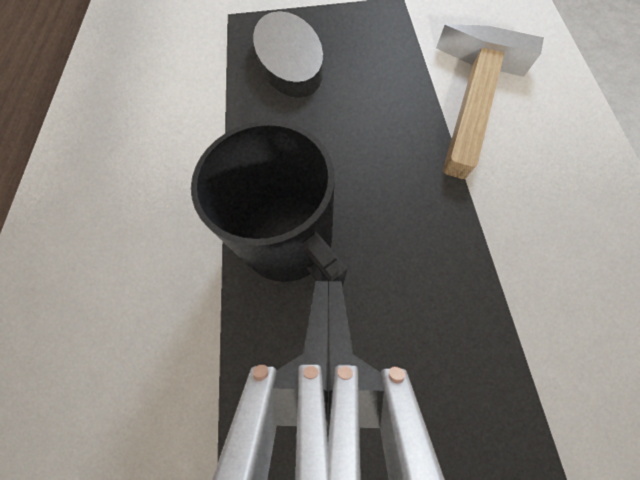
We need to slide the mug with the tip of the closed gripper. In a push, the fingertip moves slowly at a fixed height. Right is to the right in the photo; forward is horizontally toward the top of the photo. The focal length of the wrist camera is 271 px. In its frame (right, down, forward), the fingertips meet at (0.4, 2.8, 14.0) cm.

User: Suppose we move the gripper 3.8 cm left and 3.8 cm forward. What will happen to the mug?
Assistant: It slides, and turns clockwise by about 20° (seen from above).
